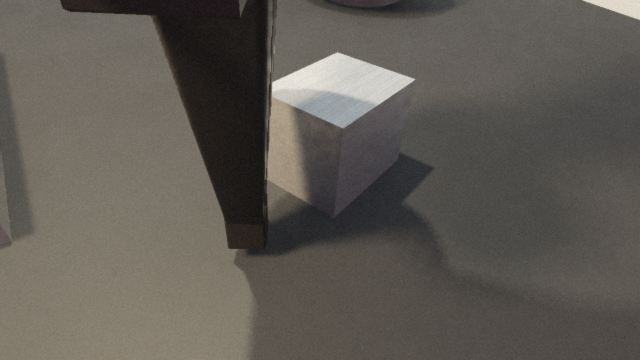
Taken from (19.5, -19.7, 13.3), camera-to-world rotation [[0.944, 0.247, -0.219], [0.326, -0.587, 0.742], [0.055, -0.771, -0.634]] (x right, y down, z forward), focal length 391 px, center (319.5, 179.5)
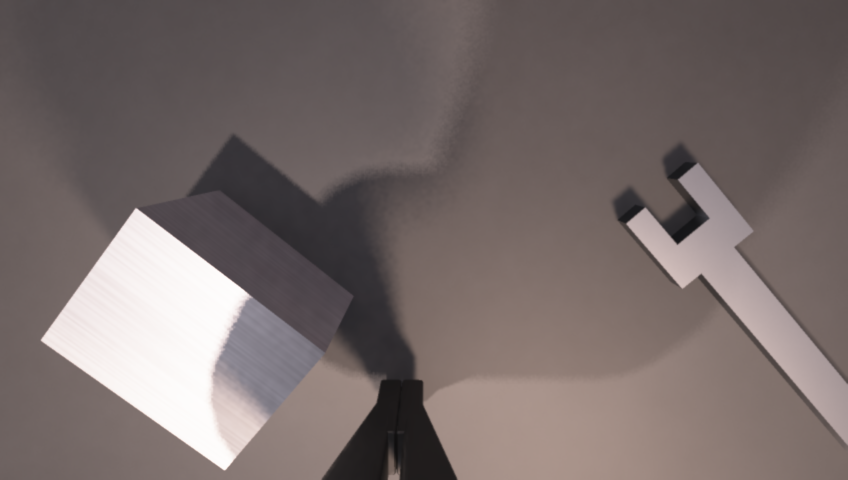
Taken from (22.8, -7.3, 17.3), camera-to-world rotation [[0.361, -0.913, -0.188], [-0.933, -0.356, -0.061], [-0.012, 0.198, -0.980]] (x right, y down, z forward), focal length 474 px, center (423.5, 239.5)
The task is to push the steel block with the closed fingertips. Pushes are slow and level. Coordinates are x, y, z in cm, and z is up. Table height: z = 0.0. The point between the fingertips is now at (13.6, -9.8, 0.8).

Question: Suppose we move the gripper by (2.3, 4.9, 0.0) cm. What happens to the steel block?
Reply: It slides, and turns counterclockwise by about 20° (seen from above).

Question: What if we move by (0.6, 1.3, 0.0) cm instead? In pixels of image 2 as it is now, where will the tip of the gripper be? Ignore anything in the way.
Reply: (374, 371)

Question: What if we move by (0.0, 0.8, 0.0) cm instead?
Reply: (383, 391)
